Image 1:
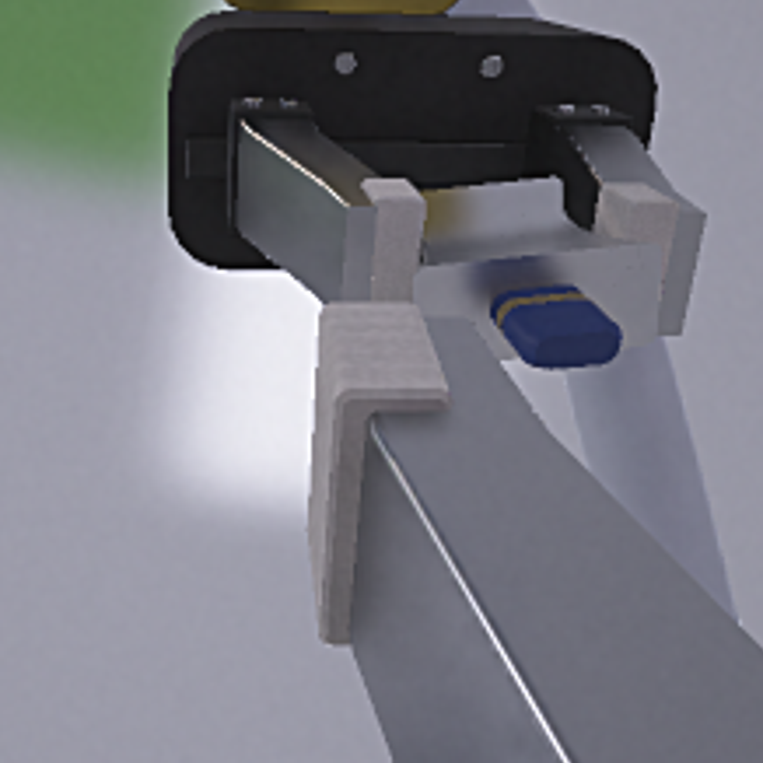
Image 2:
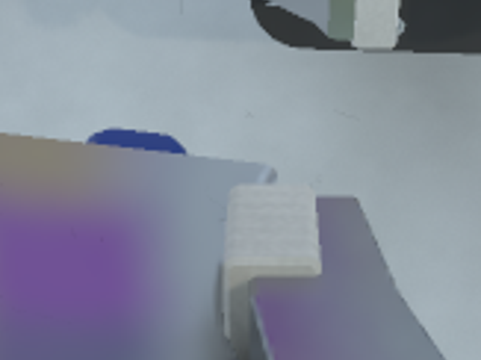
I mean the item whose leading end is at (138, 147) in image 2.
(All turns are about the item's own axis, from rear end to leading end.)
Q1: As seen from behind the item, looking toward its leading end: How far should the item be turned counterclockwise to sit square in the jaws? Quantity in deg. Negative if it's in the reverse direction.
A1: 7.4

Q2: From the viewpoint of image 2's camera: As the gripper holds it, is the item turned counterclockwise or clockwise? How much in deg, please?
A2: clockwise, 7.4°
